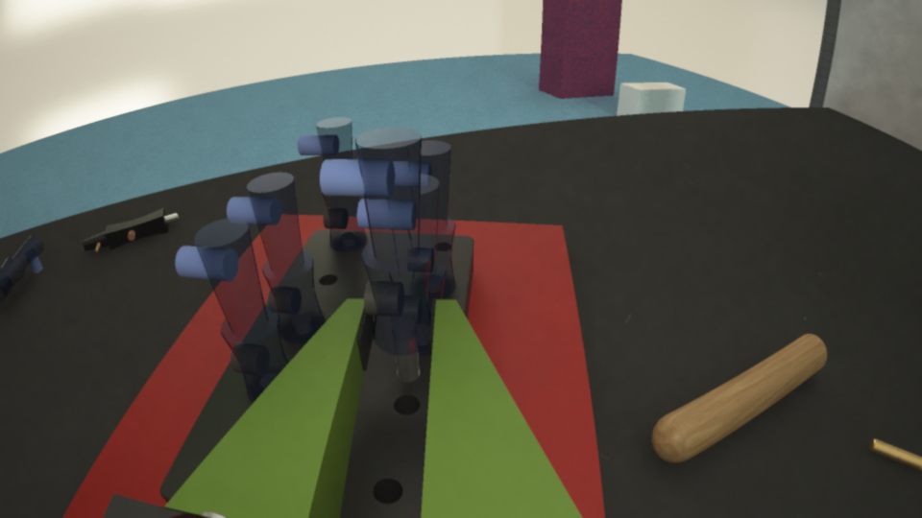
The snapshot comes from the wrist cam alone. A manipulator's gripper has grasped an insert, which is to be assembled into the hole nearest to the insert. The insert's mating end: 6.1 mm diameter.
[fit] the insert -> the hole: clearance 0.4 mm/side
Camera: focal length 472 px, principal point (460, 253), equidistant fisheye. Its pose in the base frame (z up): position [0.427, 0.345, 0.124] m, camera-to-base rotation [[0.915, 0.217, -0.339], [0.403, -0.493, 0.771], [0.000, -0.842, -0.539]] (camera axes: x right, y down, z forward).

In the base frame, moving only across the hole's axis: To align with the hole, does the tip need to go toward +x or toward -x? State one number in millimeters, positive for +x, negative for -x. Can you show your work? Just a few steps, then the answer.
Move to the right ≈ -1.4 mm, along [0.84, 0.55, 0.00]
Move away from the viewer ≈ -8.2 mm, along [-0.55, 0.84, 0.00]
x: -1.4 × 0.84 + -8.2 × -0.55 = 3.3 mm
Answer: 3.3
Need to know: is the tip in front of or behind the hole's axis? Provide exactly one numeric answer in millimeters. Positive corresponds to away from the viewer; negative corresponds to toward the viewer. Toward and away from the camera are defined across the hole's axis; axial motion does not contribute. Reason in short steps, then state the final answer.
Tip at (408, 374), hole at (406, 404)
Gap along the axis ≈ 3.1 mm
Pushed straight in, it lands at (409, 381)
Its miss has a component of 22.5 px away from the viewer
Scale that way ≈ 2.75 px/mm
Offset = 22.5 / 2.75 = 8.2 mm
Answer: 8.2
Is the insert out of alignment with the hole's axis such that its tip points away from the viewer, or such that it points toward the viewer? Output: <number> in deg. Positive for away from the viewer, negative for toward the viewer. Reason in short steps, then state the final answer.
If it were straight, the insert would be seen about 43° from end-on
It's seen about 43° from end-on
Its top leans 43 - 43 = 0°
Answer: 0
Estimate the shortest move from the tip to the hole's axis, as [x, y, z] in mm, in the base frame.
[3.3, -7.6, 0.0]
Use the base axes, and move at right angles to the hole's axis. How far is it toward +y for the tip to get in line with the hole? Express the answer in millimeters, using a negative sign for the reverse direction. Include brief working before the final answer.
Move to the right ≈ -1.4 mm, along [0.84, 0.55, 0.00]
Move away from the viewer ≈ -8.2 mm, along [-0.55, 0.84, 0.00]
y: -1.4 × 0.55 + -8.2 × 0.84 = -7.7 mm
Answer: -7.7
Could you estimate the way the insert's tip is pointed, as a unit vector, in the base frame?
[0.00, 0.00, -1.00]
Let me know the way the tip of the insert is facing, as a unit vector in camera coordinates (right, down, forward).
[0.00, 0.84, 0.54]
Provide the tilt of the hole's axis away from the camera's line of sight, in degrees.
39
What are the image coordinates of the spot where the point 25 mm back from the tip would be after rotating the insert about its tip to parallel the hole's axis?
(401, 303)
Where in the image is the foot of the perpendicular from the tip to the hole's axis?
(405, 397)
